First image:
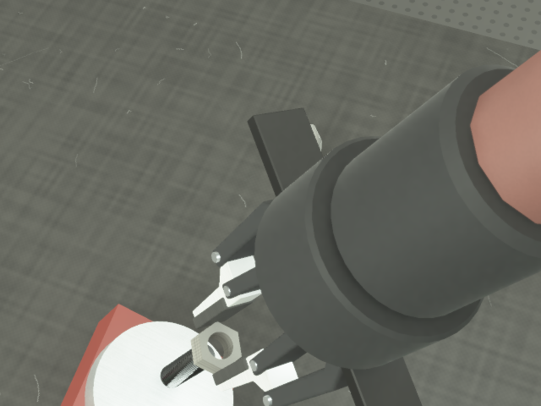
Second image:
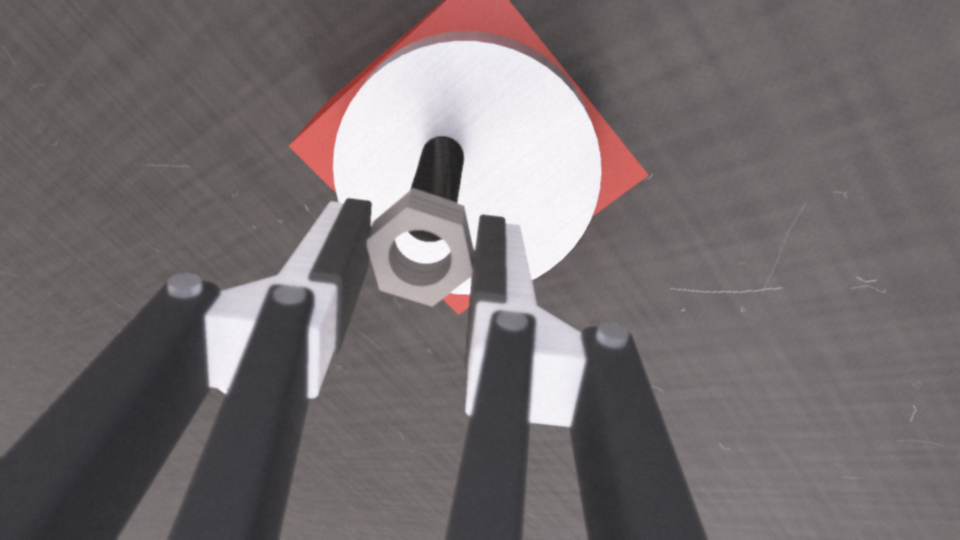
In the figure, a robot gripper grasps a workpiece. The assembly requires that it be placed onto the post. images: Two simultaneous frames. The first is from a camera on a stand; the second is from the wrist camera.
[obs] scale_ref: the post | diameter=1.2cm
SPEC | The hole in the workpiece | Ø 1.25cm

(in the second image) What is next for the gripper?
It's lined up and straight, so slide it straight on.
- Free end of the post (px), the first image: (204, 355)
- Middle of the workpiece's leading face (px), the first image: (211, 351)
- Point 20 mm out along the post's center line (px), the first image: (221, 344)
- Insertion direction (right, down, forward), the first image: [-0.45, 0.38, 0.81]
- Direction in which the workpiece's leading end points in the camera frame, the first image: [-0.45, 0.37, 0.81]
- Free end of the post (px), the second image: (428, 219)
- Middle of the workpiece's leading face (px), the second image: (424, 236)
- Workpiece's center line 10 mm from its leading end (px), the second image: (420, 258)
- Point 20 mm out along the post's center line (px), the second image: (418, 261)
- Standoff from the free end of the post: 8.6 mm
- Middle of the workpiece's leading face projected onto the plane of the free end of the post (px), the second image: (428, 219)
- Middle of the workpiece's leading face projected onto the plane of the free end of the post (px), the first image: (203, 355)
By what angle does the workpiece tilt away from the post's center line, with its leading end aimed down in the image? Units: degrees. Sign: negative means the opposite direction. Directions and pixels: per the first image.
-0.4
